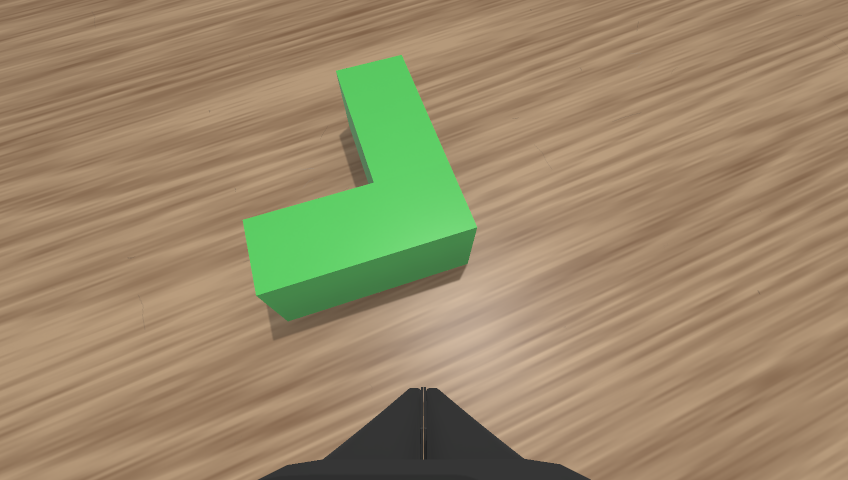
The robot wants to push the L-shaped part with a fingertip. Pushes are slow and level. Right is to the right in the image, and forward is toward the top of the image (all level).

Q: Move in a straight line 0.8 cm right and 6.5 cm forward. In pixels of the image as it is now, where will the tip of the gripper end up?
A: (443, 227)

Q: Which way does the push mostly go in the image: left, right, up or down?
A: up

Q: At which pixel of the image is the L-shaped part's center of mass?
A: (377, 196)

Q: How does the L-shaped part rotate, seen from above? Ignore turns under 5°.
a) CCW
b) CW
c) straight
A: a
